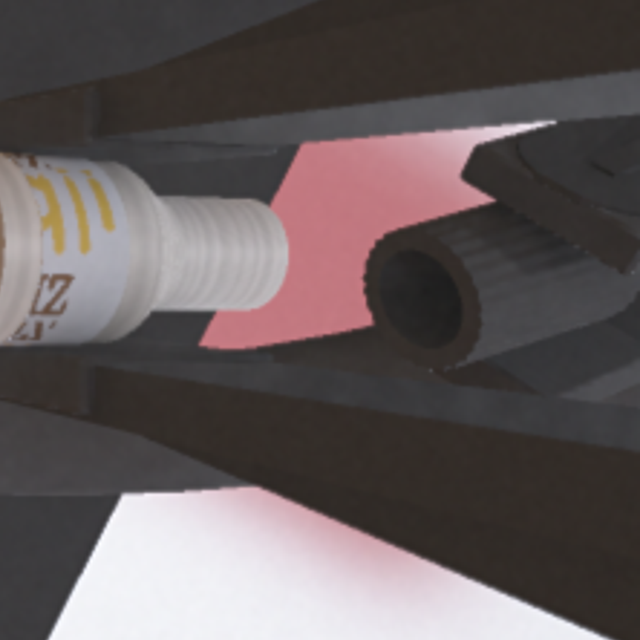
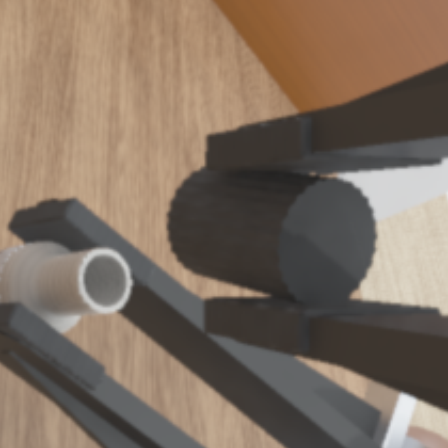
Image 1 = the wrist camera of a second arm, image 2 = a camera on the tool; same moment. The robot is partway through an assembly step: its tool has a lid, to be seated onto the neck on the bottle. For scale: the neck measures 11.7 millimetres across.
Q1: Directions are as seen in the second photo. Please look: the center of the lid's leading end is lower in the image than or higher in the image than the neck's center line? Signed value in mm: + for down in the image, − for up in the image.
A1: -6.7

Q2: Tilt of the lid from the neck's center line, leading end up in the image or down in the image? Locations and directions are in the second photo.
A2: Up

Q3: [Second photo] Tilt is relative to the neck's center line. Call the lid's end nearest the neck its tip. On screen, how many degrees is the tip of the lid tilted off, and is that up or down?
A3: 14°, up

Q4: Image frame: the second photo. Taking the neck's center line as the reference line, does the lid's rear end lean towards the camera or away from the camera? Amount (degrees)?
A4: Towards, 6°

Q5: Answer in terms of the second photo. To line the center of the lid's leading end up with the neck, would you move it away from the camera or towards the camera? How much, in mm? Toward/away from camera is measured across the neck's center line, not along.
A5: Away, 0.2 mm
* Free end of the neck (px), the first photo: (247, 254)
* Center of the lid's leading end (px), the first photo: (419, 299)
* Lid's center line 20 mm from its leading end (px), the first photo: (549, 259)
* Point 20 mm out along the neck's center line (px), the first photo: (387, 257)
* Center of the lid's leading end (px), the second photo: (212, 220)
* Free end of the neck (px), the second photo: (105, 280)
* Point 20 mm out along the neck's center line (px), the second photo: (177, 270)
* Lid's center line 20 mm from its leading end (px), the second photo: (305, 239)
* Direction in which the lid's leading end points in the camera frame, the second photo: [-0.46, -0.14, 0.88]
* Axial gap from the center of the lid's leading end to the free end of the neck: 30.4 mm
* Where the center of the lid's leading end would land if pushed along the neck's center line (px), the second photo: (98, 243)
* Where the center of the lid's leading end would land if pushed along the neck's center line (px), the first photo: (214, 298)

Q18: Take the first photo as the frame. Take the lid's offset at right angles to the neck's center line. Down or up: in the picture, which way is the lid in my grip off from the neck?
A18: down

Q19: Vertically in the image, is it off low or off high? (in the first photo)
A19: Low
